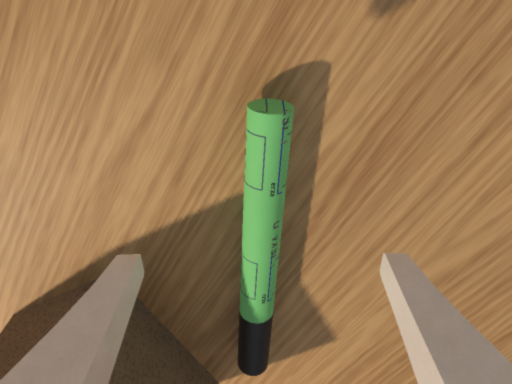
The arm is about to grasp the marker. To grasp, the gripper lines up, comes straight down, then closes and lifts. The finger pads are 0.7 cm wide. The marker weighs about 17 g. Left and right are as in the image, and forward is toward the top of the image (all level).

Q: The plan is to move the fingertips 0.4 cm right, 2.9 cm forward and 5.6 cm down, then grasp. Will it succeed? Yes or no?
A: No

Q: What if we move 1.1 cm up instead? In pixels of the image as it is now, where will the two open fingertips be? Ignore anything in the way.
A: (130, 294) and (394, 293)

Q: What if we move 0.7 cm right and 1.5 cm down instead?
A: (179, 227) and (391, 226)

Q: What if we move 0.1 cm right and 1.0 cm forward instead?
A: (141, 230) and (394, 229)
